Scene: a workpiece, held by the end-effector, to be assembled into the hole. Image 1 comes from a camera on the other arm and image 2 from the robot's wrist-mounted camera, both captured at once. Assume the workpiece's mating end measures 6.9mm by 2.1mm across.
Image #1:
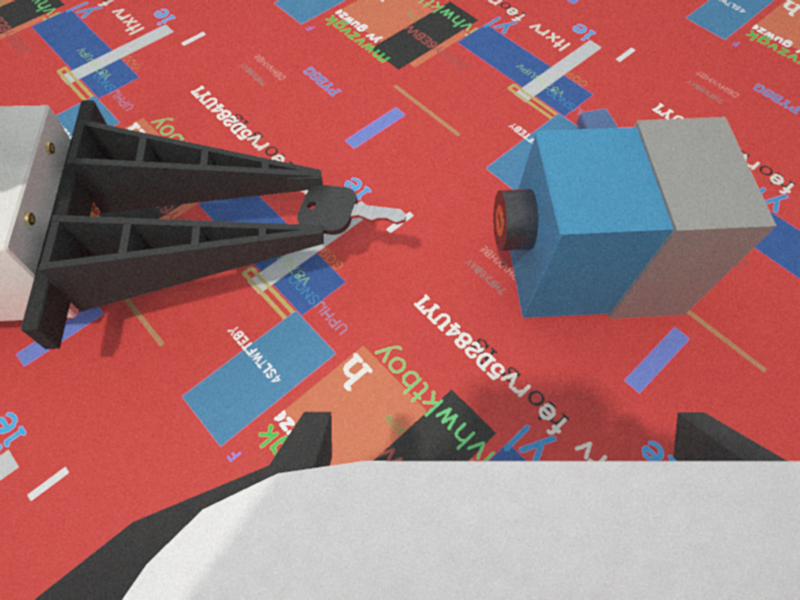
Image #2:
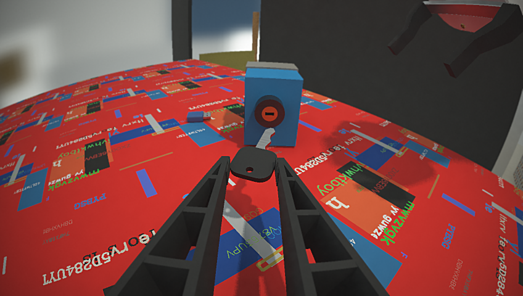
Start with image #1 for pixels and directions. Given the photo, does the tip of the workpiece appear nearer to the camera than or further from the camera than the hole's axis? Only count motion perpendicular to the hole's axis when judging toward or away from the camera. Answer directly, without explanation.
Nearer
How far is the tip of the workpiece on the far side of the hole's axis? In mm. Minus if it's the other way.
-3.3
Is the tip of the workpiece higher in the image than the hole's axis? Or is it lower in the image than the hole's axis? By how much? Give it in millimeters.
2.6 mm higher
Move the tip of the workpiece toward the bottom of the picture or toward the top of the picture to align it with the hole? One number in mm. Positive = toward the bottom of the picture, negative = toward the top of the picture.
2.6
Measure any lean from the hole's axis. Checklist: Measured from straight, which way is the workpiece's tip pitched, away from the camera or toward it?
The tip is pitched 19° toward the camera.
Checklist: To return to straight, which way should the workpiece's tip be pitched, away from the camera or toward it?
The tip should be pitched 19° away from the camera.
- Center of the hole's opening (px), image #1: (499, 220)
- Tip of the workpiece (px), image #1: (405, 218)
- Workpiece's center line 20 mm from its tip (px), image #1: (359, 213)
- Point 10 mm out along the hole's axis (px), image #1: (475, 221)
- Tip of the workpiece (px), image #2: (271, 129)
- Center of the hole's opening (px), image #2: (269, 113)
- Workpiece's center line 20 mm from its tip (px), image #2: (262, 147)
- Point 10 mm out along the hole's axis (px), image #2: (270, 118)
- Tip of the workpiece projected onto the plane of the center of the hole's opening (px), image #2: (269, 109)
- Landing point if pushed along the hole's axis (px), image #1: (501, 214)
